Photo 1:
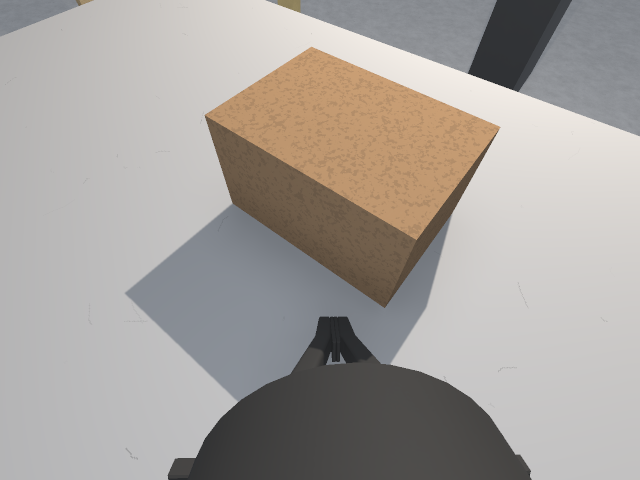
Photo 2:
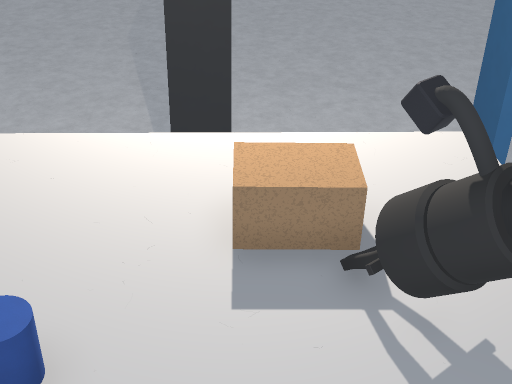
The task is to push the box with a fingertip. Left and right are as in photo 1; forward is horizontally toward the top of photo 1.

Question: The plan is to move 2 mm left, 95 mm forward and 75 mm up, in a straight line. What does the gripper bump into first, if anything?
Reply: The box

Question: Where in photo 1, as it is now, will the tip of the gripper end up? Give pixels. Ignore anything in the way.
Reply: (332, 82)

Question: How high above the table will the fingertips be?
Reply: 81 mm

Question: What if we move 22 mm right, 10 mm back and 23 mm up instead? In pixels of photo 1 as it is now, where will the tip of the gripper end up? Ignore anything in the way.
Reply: (385, 329)

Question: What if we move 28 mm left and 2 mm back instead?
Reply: (278, 329)

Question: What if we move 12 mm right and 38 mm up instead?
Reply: (365, 295)
